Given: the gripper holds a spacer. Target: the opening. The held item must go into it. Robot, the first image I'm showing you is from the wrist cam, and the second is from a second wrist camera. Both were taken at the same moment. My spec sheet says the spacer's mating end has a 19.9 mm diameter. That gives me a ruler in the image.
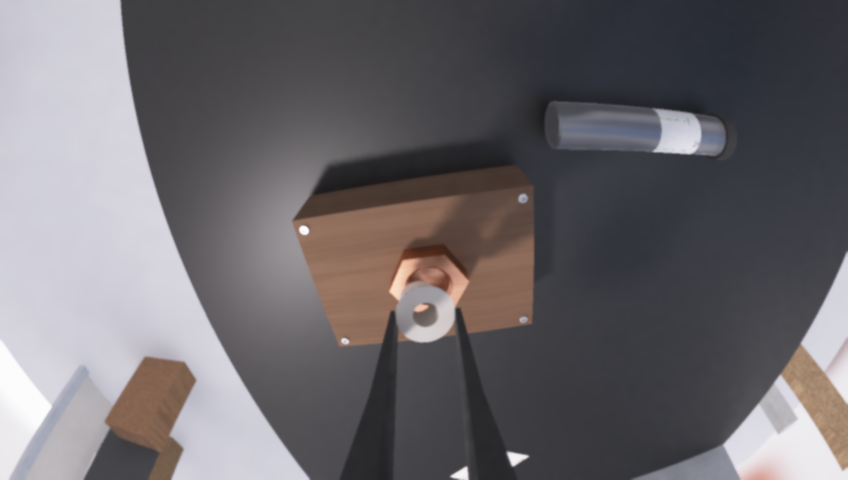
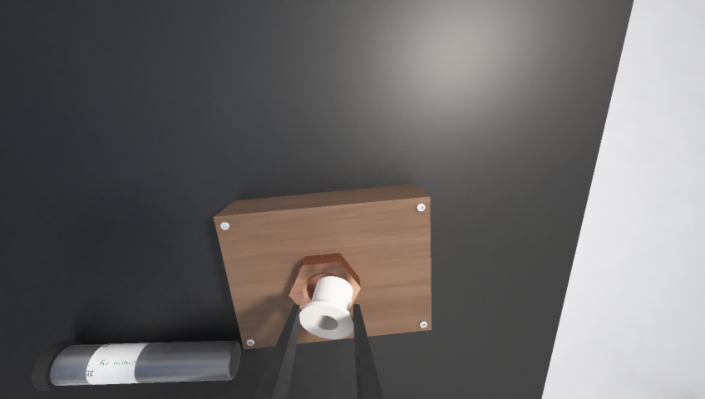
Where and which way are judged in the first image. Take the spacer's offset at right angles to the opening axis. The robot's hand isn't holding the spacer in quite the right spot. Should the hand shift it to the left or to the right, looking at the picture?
It should shift it to the right.

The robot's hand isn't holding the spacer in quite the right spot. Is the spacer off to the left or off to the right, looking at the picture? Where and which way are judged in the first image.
It's off to the left.

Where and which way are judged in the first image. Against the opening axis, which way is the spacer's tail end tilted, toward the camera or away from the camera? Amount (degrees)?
18.9° toward

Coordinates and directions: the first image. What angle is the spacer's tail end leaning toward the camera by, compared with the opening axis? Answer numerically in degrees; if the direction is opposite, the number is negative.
18.9

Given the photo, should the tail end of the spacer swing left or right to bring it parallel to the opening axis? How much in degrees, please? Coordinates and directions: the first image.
9.9° left

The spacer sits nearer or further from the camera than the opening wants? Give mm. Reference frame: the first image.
Further, 4.8 mm.
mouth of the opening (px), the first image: [429, 286]
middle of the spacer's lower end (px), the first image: [418, 300]
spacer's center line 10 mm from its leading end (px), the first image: [422, 307]
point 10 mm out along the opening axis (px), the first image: [429, 299]
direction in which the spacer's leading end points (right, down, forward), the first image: [-0.18, -0.17, 0.97]
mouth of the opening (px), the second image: [324, 291]
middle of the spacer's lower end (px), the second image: [334, 289]
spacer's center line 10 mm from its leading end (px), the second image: [330, 305]
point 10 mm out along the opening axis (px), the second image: [323, 302]
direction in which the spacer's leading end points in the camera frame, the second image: [0.15, -0.55, 0.83]
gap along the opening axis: 4.7 mm
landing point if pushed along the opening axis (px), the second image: [334, 284]
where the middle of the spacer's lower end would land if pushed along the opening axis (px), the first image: [418, 294]

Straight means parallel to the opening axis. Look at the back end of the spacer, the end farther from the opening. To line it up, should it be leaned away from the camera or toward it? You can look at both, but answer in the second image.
Toward it

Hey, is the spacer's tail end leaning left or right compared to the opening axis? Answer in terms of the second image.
left

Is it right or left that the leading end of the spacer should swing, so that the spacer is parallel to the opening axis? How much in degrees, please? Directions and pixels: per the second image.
9.6° left
